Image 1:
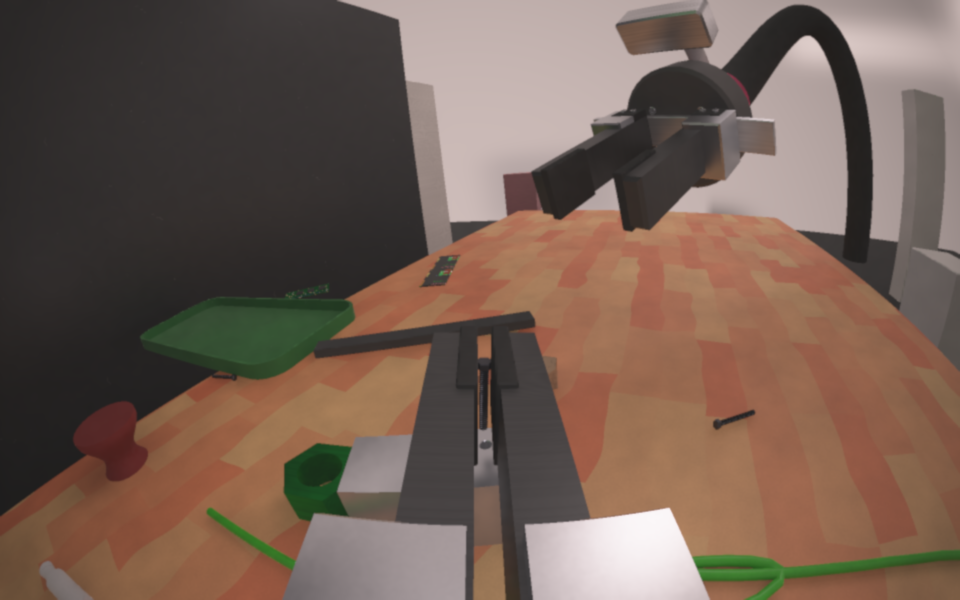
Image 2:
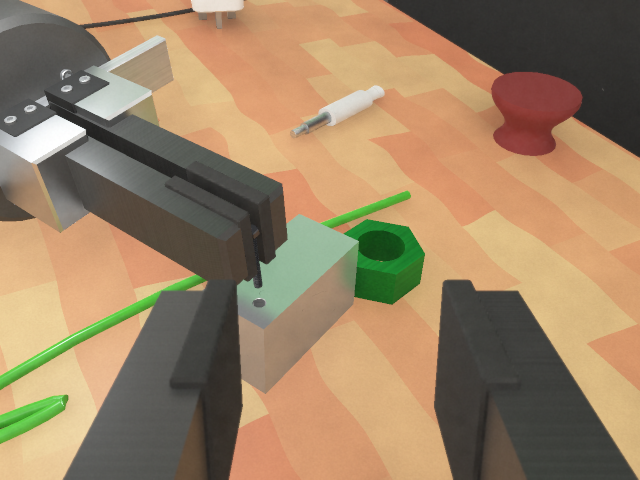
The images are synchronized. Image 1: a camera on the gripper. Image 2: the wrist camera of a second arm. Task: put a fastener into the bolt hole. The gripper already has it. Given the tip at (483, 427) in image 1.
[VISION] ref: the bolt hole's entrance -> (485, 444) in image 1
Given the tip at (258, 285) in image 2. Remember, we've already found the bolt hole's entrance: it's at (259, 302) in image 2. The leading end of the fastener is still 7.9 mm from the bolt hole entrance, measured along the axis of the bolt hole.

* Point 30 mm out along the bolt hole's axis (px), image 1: (476, 370)
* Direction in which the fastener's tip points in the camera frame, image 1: [0.00, 0.94, 0.35]
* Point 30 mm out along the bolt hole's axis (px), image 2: (256, 233)
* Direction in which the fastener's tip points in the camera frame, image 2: [0.04, 0.72, 0.69]
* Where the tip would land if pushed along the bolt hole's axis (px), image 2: (258, 302)
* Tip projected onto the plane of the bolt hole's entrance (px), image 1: (485, 445)
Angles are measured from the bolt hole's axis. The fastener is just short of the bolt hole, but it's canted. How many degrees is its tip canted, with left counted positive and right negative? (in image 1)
+6°
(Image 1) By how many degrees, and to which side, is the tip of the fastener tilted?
6° to the left
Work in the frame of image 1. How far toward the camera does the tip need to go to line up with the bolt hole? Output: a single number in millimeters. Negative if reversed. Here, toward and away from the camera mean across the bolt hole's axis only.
-0.2
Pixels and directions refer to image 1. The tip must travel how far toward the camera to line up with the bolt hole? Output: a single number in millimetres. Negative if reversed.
-0.2
